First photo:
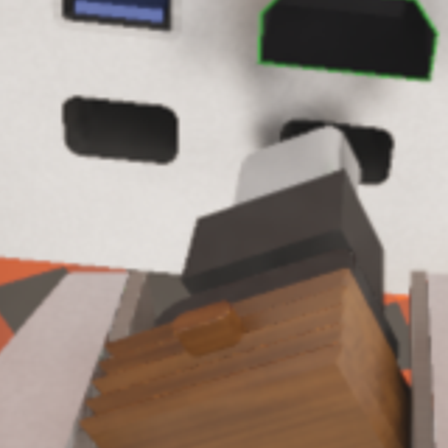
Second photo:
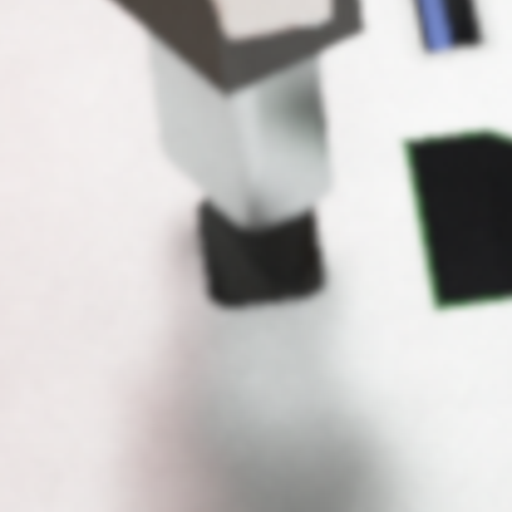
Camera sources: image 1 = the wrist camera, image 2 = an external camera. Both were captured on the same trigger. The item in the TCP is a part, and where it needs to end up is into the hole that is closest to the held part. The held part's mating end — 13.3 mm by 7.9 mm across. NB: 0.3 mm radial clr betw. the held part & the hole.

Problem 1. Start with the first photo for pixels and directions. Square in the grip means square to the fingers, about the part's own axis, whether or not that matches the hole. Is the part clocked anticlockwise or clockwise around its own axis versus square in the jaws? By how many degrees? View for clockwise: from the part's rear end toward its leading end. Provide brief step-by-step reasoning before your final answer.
Across its leading end, its midline runs from (252, 182) to (349, 149)
Square in the fingers, that would run from (247, 165) to (353, 165)
So it's rolled about 21° anticlockwise
Answer: anticlockwise, 21 deg

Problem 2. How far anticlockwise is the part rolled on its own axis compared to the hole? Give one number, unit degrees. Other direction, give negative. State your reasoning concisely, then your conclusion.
Across its leading end, its midline runs from (252, 182) to (349, 149)
Matched to the hole, that would run from (247, 160) to (353, 171)
So it's rolled about 28° anticlockwise
Answer: 28

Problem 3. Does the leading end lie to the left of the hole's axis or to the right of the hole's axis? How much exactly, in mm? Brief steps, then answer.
Leading end at (300, 165), hole at (336, 153)
Gap along the axis ≈ 3.3 mm
Pushed straight in, it lands at (302, 151)
Its miss has a component of 33.8 px to the left
Scale that way ≈ 8.23 px/mm
Offset = 33.8 / 8.23 = 4.1 mm
Answer: left, 4.1 mm
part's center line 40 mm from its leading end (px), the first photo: (268, 405)
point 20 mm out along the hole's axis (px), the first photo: (328, 250)
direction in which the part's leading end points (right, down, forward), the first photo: [0.00, -0.58, 0.82]
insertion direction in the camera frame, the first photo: [0.00, -0.58, 0.82]
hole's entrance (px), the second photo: (261, 244)
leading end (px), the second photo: (247, 171)
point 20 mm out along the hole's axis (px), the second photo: (231, 9)
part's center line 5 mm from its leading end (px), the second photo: (240, 114)
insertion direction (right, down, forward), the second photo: [0.09, 0.85, 0.52]
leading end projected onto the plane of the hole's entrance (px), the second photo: (252, 209)
